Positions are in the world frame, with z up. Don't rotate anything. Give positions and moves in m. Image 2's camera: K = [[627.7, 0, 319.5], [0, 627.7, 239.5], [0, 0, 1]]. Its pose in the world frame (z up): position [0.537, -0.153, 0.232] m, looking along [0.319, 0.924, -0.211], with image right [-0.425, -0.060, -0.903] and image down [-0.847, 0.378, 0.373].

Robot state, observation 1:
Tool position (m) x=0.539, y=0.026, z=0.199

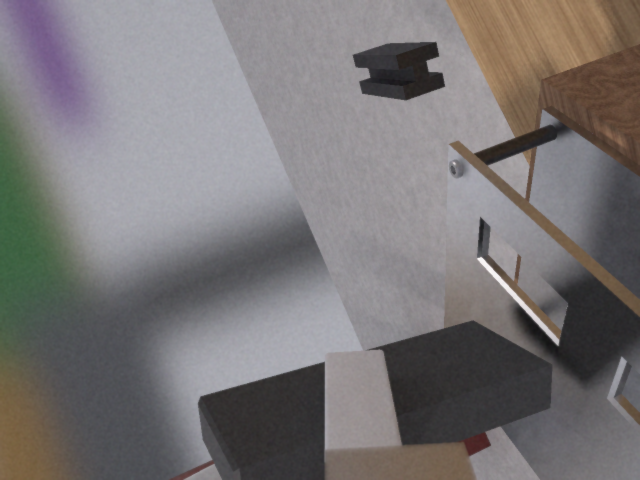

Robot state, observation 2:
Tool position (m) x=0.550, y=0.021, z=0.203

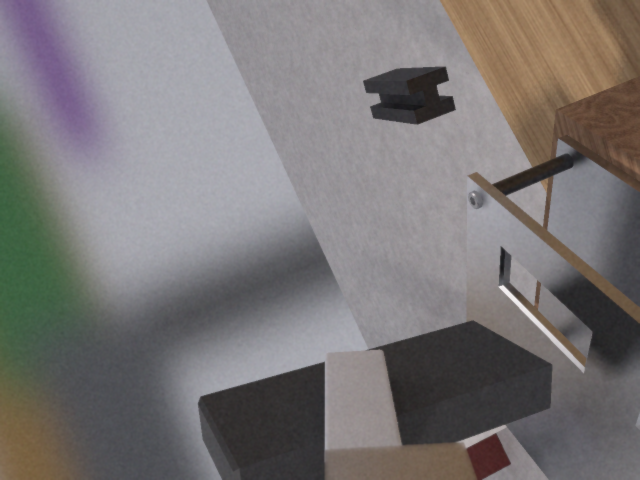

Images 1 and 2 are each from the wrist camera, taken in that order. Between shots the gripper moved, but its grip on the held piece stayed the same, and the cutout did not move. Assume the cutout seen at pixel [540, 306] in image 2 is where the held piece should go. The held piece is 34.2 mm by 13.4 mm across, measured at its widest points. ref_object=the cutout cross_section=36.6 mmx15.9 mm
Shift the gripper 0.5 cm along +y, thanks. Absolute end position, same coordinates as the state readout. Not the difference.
x=0.550, y=0.026, z=0.203

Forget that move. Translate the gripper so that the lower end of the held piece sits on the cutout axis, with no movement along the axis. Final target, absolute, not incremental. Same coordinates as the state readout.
x=0.559, y=0.008, z=0.203
